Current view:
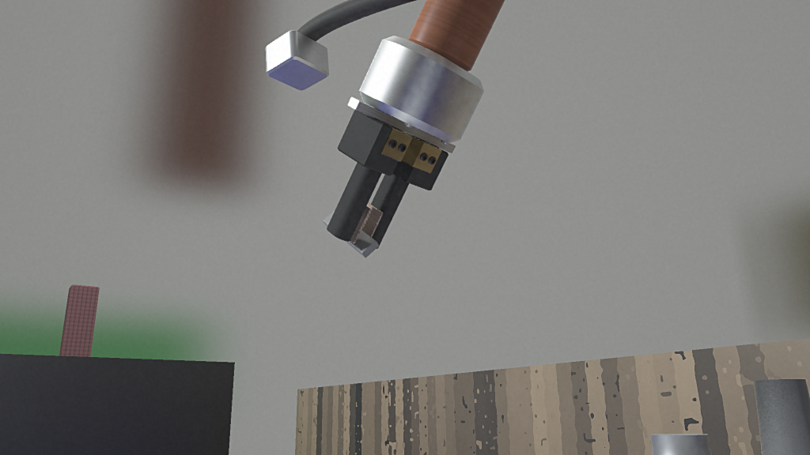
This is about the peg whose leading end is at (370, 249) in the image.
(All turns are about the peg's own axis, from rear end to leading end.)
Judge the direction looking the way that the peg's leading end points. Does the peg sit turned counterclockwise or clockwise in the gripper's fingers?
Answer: counterclockwise
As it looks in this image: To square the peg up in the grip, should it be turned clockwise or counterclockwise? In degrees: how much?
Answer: counterclockwise, 31°
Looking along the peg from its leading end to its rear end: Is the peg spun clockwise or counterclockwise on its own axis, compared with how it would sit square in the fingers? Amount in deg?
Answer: clockwise, 31°
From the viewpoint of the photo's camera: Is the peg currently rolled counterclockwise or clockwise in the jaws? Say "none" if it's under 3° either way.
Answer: clockwise
